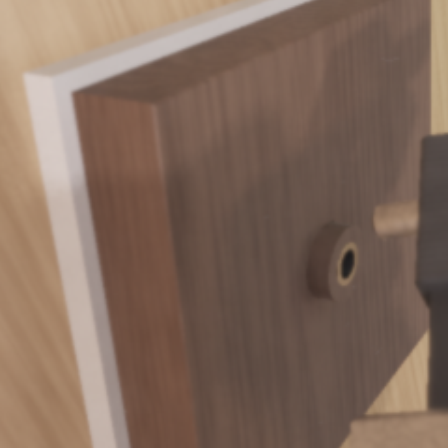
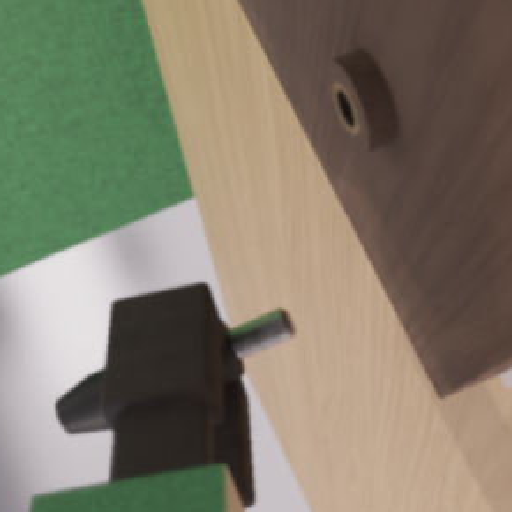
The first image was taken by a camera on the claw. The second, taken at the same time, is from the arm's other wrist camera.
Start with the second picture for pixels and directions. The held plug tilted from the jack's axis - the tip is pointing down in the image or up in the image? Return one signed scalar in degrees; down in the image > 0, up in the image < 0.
-2
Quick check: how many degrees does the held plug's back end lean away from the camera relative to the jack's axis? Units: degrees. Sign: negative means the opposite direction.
17
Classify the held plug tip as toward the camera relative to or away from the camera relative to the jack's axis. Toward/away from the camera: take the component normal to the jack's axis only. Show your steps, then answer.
The second picture: tip at (291, 320), jack at (345, 108)
The first picture: tip at (377, 222), jack at (347, 264)
Let g be the gap along the axis, d the offset away from the second picture's camera, and s the offset downward in the second picture
s ≈ 27.2 mm
In the second picture it looks 20.2 mm out along the axis: 0.96 g + 0.29 d - 0.03 s = 20.2
In the first picture it looks -7.1 mm across the axis (down is positive): -0.96 d + 0.27 s = -7.1
Solving: g = 17.3 mm, d = 15.0 mm
Answer: Away
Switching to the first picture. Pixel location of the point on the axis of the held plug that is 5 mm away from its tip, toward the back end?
(406, 218)
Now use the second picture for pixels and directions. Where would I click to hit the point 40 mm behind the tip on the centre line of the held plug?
(82, 409)
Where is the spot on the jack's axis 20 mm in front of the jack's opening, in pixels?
(221, 159)
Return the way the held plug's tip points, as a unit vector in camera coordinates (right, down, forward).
[0.88, -0.40, -0.23]
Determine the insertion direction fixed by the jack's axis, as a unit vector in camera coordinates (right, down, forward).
[0.92, -0.38, 0.05]
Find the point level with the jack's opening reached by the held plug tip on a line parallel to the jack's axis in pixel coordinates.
(387, 280)
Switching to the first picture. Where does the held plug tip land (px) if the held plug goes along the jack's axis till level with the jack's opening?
(278, 204)
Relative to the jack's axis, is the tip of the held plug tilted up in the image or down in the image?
Down
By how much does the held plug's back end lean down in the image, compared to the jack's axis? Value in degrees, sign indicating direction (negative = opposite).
-16
